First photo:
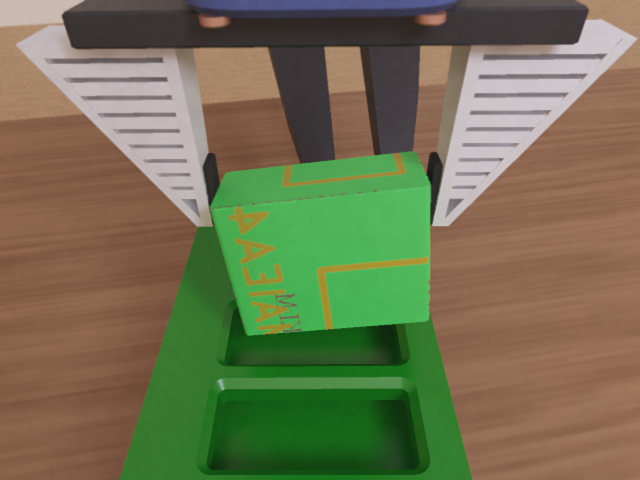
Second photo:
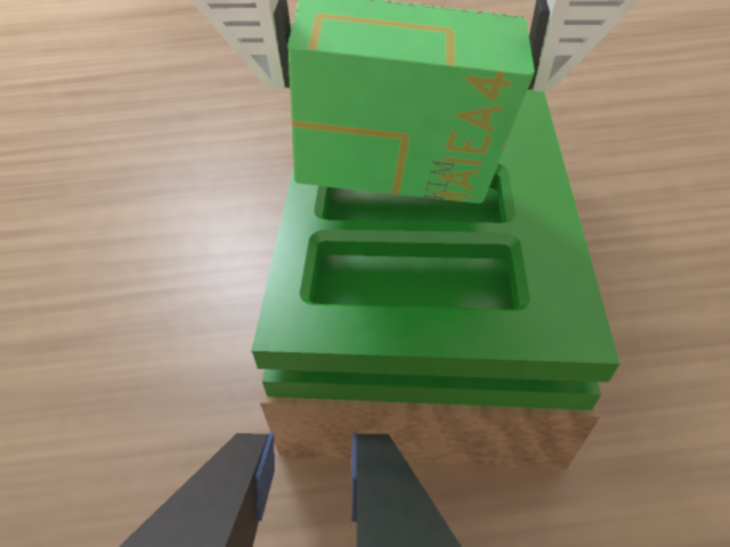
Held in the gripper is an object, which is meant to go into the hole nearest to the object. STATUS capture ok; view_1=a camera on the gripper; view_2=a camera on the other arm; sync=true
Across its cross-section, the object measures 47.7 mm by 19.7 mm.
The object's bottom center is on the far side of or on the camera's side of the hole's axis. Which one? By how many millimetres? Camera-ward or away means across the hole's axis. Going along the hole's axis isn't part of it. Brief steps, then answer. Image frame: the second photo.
The second photo: bottom at x=390, y=165, hole at x=413, y=190
The first photo: bottom at x=335, y=303, hole at x=313, y=329
Let g be the gap along the axis, d the offset away from the second photo's camera, and s the offset to the right in the second photo
s ≈ -6.2 mm
In the second photo it looks 6.2 mm out along the axis: 0.76 g + 0.65 d + 0.02 s = 6.2
In the first photo it looks 6.8 mm out along the axis: 0.63 g - 0.77 d + 0.01 s = 6.8
Solving: g = 9.4 mm, d = -1.2 mm
Final answer: camera's side, 1.2 mm
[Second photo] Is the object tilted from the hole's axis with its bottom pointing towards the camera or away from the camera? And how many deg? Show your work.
Bottom at x=390, y=165
30 mm back along its center line: x=407, y=64
If it were straight, that would be at x=391, y=53
The difference has a component of 8.7 px towards the camera
At about 2.35 px/mm, that's 8.7 / 2.35 = 3.7 mm
Its tail end leans asin(3.7 / 30) = 7° that way, so its bottom points away from the camera
Final answer: away, 7°
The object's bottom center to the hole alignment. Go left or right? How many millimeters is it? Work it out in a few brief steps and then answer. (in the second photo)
Bottom at x=390, y=165, hole at x=413, y=190
Gap along the axis ≈ 9.4 mm
Pushed straight in, it lands at x=390, y=193
Its miss has a component of 22.9 px left
Scale that way ≈ 3.71 px/mm
Offset = 22.9 / 3.71 = 6.2 mm
Final answer: right, 6.2 mm
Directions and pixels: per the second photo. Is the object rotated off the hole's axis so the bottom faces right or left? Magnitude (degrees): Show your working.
Bottom at x=390, y=165
30 mm back along its center line: x=407, y=64
If it were straight, that would be at x=391, y=53
The difference has a component of 16.6 px right
At about 4.69 px/mm, that's 16.6 / 4.69 = 3.5 mm
Its tail end leans asin(3.5 / 30) = 7° that way, so its bottom points left
Final answer: left, 7°
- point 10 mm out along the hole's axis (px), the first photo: x=312, y=305
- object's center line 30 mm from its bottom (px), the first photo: x=322, y=207
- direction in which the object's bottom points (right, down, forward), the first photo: [0.13, 0.83, 0.54]
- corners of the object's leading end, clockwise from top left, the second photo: x=303, y=128, x=480, y=148, x=484, y=204, x=292, y=183
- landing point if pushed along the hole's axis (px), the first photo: x=334, y=326
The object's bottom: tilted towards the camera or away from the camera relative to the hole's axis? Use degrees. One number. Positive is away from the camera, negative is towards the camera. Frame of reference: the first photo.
-7
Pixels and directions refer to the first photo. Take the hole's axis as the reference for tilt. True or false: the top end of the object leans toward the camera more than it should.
False
